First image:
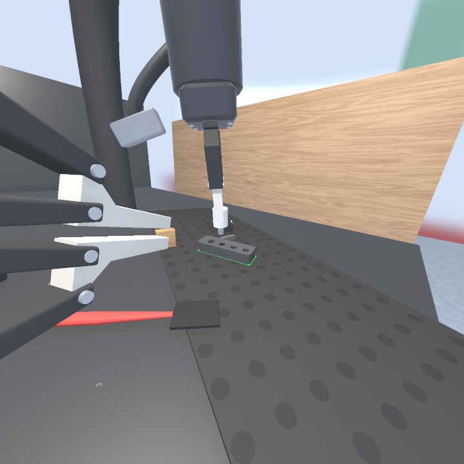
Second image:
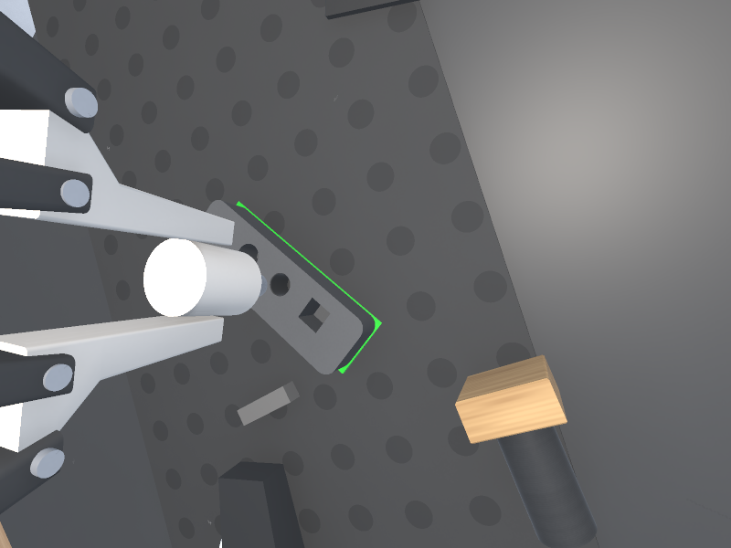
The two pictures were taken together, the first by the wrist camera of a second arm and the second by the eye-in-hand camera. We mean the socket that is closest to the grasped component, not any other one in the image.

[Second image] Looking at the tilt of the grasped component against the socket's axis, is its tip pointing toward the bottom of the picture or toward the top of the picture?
Down

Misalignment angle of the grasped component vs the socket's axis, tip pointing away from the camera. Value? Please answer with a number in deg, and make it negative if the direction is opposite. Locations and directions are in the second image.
0

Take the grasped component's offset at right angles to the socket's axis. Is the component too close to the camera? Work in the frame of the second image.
Yes.

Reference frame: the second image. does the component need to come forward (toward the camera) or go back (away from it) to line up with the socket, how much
back, 1.5 mm
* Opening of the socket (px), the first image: (222, 244)
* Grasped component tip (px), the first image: (220, 233)
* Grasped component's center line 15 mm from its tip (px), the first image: (220, 224)
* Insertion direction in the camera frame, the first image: [0.00, 0.91, 0.42]
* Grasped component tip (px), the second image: (257, 285)
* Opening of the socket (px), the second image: (279, 284)
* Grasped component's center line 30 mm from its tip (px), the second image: (198, 279)
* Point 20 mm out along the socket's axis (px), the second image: (250, 284)
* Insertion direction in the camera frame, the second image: [0.33, 0.02, 0.94]
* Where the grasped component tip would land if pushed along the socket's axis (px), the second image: (283, 285)
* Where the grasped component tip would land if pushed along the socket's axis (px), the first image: (221, 244)
